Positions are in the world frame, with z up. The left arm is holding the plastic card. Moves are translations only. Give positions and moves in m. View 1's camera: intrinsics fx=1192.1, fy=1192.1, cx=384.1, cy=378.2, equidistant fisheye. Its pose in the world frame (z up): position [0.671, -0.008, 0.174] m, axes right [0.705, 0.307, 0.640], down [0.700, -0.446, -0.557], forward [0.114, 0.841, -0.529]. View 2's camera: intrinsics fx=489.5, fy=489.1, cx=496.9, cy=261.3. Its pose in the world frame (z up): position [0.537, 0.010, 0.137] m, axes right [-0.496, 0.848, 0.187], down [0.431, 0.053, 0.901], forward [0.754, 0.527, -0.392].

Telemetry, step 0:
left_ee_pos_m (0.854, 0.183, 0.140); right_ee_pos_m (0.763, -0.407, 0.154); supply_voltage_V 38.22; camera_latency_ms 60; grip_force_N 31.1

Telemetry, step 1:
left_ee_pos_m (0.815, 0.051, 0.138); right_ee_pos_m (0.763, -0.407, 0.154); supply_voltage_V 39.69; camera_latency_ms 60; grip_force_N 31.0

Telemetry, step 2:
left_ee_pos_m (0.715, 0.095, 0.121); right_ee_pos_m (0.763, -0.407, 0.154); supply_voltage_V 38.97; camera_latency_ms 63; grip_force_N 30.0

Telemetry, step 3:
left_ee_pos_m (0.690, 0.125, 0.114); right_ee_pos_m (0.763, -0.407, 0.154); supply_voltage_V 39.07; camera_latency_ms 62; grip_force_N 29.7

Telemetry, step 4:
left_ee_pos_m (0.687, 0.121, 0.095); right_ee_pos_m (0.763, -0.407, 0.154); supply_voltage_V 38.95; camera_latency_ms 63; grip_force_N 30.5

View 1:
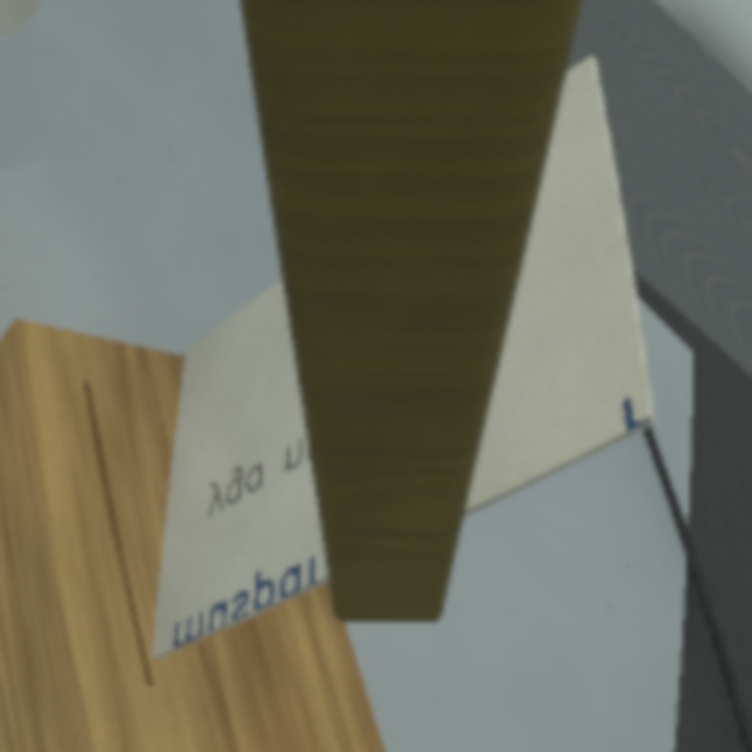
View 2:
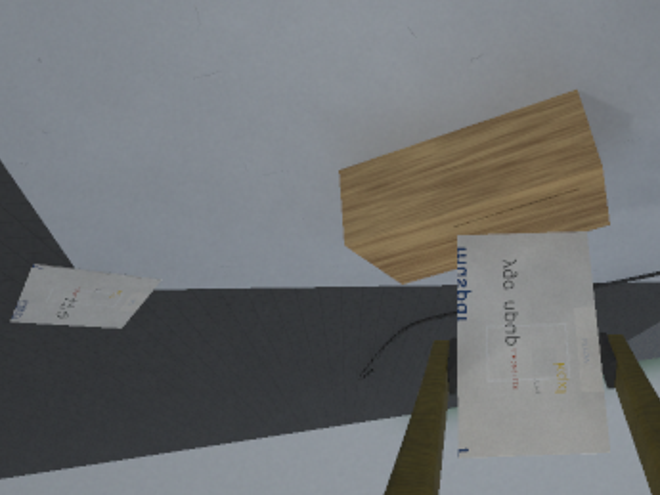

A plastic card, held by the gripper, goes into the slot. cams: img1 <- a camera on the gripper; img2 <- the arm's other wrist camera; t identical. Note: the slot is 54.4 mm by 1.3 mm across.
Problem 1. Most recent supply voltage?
38.95 V
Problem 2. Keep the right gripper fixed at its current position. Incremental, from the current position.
(0.000, 0.000, 0.000)
